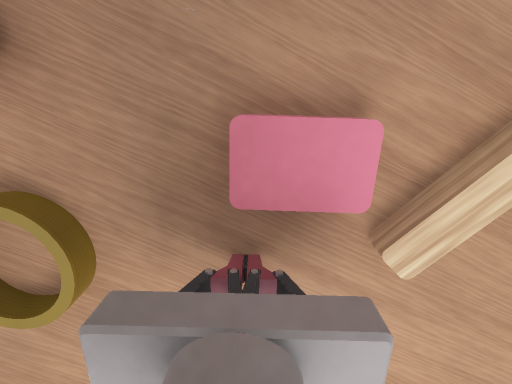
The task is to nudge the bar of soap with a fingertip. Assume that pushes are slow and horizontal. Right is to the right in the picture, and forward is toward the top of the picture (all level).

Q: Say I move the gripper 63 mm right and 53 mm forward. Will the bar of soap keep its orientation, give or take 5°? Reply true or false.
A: false
